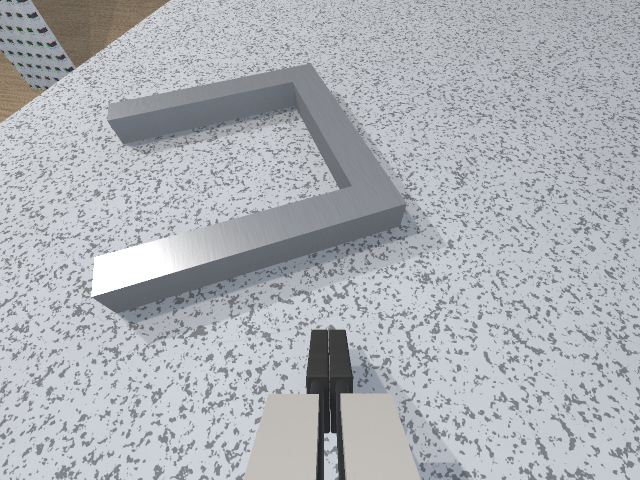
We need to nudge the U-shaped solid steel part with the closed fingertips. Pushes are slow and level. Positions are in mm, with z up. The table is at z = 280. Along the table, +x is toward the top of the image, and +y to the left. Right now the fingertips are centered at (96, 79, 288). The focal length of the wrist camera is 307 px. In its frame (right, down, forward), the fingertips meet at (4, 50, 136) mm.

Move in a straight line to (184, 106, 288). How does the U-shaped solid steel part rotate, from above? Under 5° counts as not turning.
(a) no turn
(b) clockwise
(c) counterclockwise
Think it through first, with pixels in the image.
The push goes from (328, 351) to (282, 204).
In the image, it goes mostly up.
The center of mass is at (264, 151).
The push's line passes through the center of mass.
Pushing up, through the center of mass, slides it with almost no turn.
Answer: a

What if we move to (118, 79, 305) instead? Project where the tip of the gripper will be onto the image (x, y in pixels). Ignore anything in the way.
(327, 290)

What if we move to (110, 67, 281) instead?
(352, 326)
